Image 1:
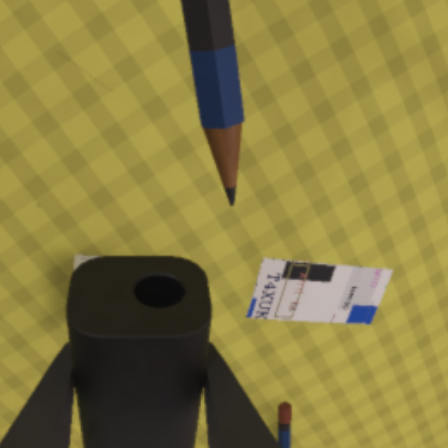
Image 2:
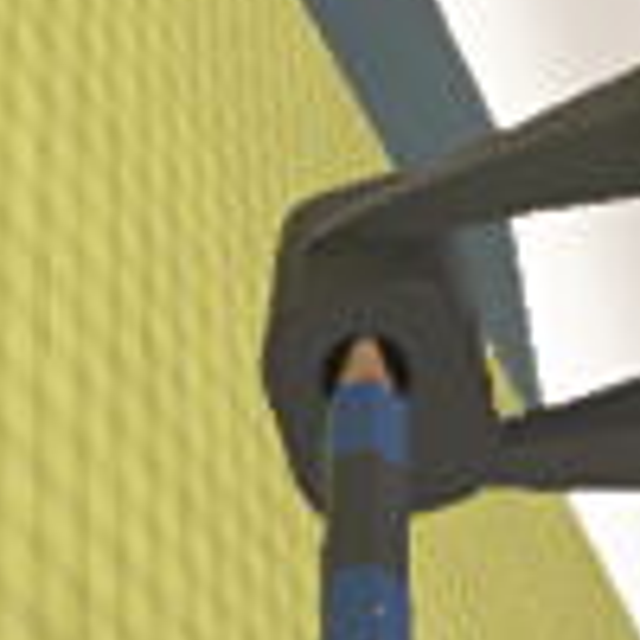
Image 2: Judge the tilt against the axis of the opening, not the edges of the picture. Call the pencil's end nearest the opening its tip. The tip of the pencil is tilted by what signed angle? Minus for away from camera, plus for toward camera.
+11°
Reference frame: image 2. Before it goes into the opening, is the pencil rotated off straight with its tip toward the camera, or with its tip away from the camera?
It's rotated with its tip toward the camera.
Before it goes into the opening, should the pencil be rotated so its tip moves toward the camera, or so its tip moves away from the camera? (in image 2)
It should be rotated so its tip moves away from the camera.
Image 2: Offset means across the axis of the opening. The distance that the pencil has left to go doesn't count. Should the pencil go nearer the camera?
No
